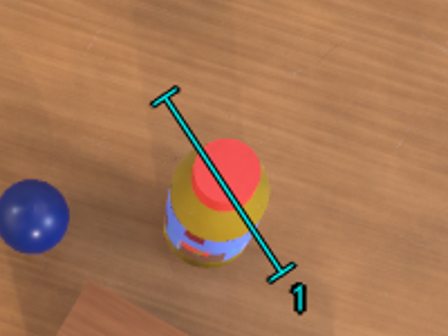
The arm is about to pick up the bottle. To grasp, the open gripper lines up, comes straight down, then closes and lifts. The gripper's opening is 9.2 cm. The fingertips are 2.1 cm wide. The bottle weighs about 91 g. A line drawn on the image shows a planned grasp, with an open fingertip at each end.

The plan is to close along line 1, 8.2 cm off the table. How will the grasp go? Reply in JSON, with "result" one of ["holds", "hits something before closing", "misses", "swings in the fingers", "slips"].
{"result": "holds"}
